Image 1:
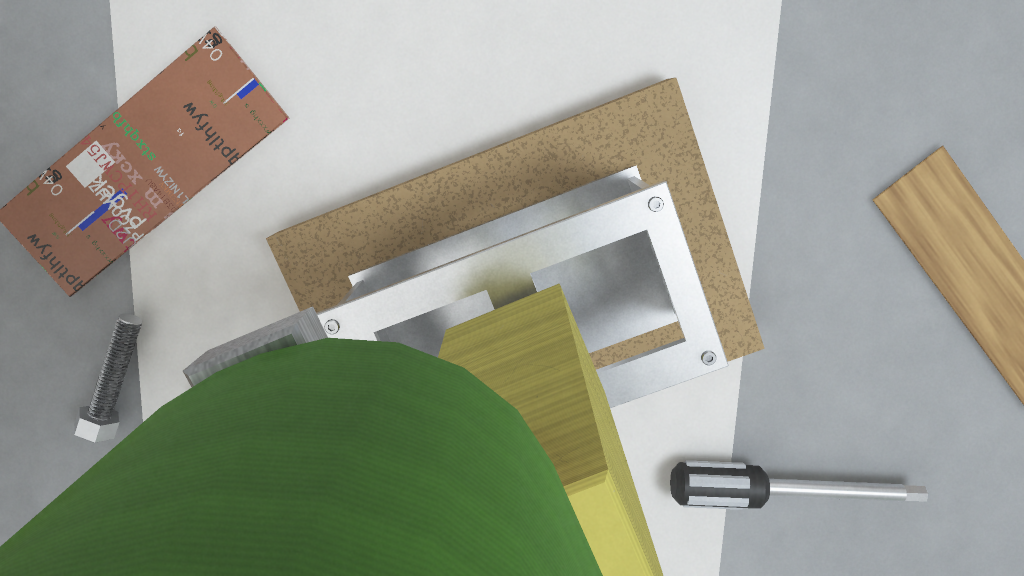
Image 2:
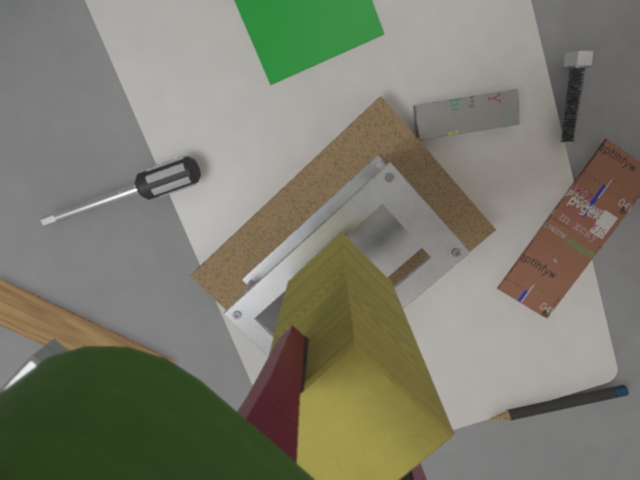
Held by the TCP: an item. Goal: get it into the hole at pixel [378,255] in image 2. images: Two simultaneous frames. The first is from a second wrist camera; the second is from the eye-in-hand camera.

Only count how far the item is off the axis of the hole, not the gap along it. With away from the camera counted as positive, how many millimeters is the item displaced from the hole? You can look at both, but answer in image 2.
8 mm
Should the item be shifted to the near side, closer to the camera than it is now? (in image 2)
Yes
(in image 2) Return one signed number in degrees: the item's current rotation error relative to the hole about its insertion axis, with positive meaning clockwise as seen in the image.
-2
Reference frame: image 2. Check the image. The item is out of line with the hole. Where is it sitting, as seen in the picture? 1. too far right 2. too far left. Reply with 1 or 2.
2
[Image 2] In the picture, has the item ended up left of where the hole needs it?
Yes
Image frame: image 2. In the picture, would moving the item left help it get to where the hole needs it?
No
